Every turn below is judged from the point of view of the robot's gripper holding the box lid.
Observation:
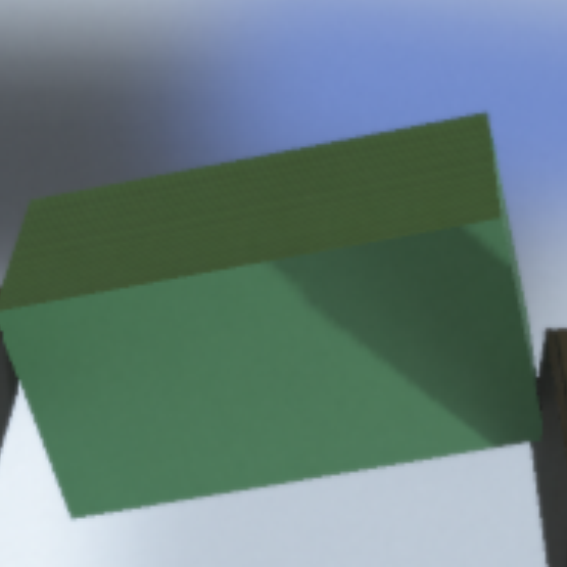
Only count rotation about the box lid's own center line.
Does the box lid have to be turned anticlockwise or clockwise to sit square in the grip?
clockwise
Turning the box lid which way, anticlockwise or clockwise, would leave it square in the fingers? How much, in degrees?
17.0 deg clockwise
